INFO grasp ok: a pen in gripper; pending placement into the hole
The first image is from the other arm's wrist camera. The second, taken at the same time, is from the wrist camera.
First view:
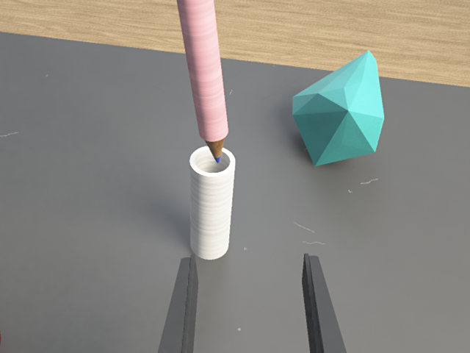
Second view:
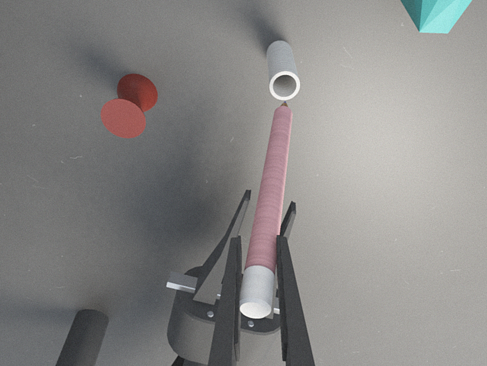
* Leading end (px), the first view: (217,162)
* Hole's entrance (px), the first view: (212,160)
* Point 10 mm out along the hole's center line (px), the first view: (213,142)
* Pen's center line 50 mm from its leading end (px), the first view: (202,52)
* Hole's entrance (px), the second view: (284,86)
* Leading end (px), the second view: (285,101)
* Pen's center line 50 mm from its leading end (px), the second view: (278,146)
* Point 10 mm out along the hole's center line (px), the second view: (285,93)
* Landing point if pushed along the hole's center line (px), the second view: (284,97)
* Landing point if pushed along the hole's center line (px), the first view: (217,173)
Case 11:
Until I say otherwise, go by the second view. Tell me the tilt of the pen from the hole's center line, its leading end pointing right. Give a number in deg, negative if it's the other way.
+8
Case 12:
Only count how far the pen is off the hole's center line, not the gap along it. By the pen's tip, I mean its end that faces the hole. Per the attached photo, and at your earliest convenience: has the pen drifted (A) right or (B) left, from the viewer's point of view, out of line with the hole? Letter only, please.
B
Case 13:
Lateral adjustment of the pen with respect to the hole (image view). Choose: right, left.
Right
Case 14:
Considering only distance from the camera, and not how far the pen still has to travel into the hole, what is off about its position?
It is too far from the camera
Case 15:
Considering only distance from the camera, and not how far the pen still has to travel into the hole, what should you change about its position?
Move it closer to the camera
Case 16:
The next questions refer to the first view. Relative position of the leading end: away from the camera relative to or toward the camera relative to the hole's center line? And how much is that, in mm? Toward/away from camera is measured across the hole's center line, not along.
Toward, 7.3 mm
